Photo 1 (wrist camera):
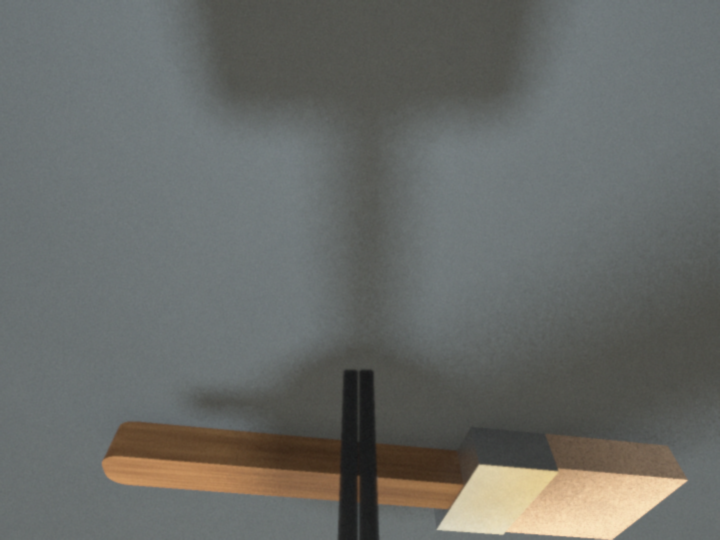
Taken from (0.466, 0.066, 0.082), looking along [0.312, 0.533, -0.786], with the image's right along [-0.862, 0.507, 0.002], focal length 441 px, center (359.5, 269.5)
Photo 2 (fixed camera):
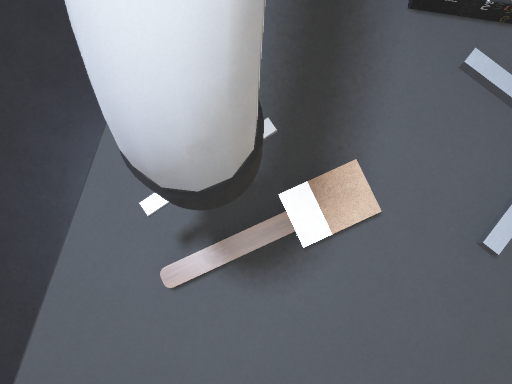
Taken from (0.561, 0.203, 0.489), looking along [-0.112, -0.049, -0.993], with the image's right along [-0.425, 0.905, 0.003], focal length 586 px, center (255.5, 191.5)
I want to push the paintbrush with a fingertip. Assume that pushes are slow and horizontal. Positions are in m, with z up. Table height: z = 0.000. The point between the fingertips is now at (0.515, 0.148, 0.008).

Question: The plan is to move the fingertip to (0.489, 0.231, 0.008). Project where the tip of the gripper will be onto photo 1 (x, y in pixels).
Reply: (545, 486)

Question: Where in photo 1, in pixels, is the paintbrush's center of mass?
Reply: (447, 480)

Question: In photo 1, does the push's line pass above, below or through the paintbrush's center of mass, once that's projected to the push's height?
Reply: Above it

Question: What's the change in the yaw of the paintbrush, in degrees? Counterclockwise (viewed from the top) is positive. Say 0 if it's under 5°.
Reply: -17

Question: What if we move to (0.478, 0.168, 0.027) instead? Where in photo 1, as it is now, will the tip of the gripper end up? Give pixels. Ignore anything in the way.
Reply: (541, 441)
